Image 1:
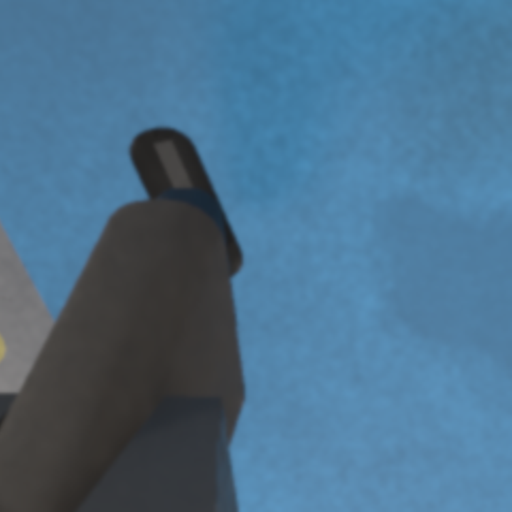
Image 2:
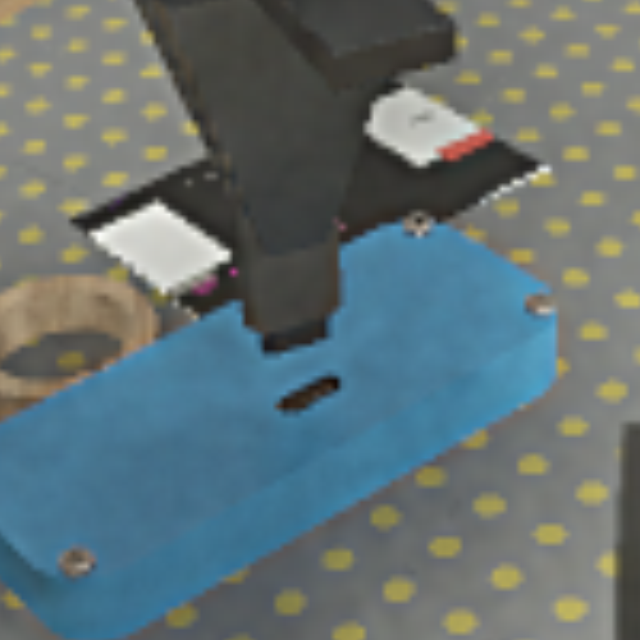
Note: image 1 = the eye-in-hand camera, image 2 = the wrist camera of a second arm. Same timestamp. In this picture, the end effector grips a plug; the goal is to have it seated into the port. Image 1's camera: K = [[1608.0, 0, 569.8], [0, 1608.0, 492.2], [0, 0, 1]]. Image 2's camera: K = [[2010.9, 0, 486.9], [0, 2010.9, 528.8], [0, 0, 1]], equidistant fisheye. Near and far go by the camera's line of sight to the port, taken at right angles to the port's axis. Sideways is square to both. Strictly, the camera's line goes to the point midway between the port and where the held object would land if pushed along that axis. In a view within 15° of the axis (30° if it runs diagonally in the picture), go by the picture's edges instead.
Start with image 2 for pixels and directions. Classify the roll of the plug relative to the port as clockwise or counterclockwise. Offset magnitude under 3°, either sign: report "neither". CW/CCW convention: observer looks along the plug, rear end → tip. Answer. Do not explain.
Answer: Clockwise

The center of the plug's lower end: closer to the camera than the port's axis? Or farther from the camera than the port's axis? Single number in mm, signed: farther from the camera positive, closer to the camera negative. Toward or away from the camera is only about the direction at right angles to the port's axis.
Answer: 3

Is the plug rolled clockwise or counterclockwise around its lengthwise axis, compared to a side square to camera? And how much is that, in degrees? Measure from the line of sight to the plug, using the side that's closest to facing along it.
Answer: Can't tell exactly from this view: probably between 15.0° counterclockwise and 48.0° counterclockwise. I'd look again from closer, or from another side.

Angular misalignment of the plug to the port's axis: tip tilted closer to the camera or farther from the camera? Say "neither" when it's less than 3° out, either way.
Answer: neither

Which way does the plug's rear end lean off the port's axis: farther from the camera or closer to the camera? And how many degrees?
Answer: 0.0°

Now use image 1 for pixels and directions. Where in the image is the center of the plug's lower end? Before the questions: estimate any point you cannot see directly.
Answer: [198, 266]

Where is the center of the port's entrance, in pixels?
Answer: [187, 207]

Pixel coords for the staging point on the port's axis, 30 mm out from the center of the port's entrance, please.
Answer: [81, 447]

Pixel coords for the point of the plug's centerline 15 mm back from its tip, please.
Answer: [148, 389]

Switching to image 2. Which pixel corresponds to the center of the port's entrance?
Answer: [309, 394]

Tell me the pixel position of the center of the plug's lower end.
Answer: [295, 341]

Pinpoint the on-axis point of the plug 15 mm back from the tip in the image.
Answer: [289, 270]

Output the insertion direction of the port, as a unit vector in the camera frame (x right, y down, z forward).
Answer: [0.01, 0.73, 0.68]

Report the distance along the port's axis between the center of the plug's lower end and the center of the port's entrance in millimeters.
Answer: 10 mm

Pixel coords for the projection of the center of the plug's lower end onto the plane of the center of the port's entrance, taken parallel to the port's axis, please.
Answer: [299, 386]

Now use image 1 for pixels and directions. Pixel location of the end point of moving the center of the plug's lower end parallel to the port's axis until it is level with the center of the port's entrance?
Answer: [225, 199]
